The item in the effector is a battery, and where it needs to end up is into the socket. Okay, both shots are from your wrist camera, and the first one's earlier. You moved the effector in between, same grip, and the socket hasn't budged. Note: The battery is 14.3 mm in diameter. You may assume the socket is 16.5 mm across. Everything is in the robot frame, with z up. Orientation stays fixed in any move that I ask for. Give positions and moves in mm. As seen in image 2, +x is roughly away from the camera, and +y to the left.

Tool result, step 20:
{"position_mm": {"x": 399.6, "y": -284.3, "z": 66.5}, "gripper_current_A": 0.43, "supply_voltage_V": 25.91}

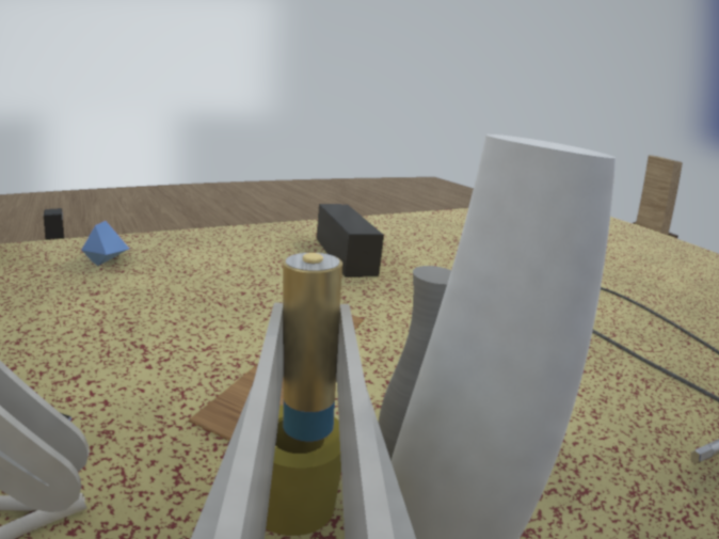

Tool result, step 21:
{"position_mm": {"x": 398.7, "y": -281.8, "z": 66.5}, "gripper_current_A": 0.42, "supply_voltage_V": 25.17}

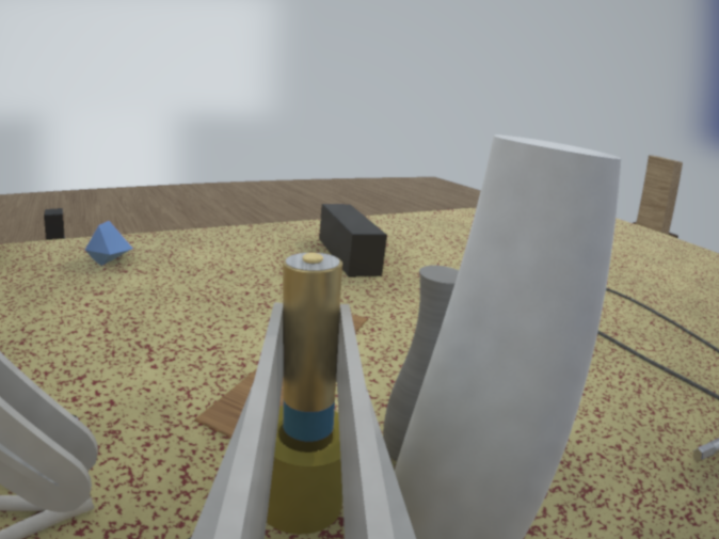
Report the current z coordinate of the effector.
66.5
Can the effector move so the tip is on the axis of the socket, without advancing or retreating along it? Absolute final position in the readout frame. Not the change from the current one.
{"x": 403.1, "y": -281.5, "z": 66.5}
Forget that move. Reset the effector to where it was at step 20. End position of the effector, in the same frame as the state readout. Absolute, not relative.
{"x": 399.6, "y": -284.3, "z": 66.5}
